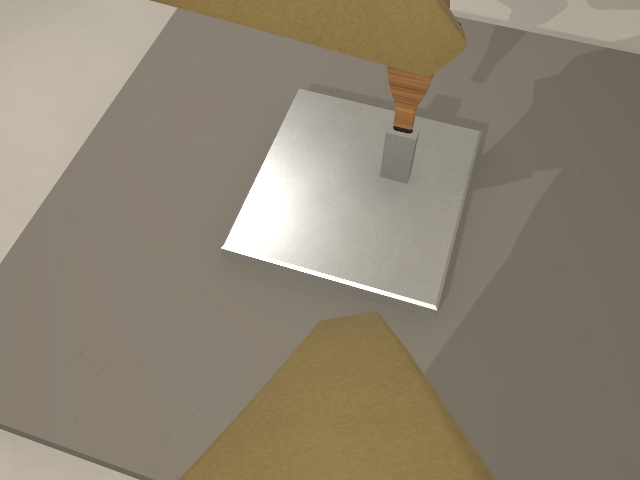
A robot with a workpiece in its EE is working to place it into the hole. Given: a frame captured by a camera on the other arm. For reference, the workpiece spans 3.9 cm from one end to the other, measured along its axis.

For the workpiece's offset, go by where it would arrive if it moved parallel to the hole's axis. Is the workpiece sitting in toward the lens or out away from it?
in

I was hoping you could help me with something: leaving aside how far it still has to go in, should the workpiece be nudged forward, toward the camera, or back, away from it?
back
